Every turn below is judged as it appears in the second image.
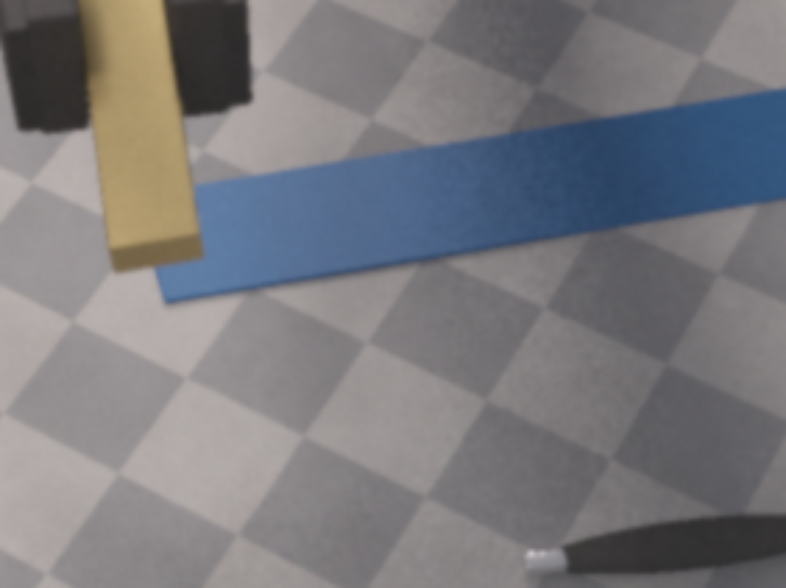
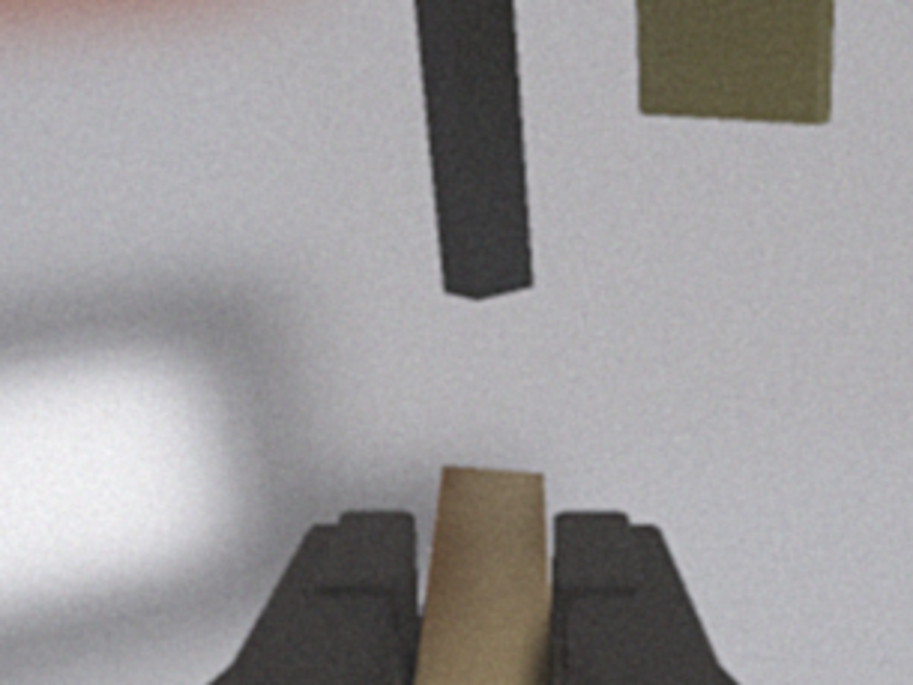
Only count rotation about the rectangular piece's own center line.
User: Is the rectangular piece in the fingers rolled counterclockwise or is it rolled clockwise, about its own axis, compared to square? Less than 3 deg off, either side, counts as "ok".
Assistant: Clockwise
